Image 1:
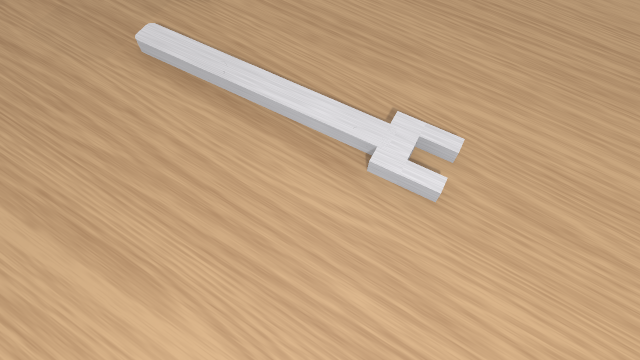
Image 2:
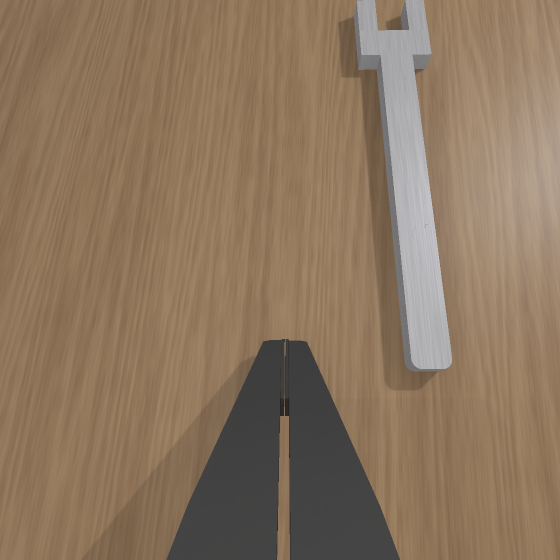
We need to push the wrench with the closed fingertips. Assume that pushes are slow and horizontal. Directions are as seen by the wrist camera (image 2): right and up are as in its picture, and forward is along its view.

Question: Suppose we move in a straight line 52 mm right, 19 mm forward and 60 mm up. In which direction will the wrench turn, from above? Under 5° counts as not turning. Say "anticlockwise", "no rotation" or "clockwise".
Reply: anticlockwise

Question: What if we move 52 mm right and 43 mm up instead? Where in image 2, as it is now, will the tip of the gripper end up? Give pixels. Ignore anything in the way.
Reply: (439, 218)

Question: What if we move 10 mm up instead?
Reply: (285, 317)

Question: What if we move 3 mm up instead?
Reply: (285, 337)
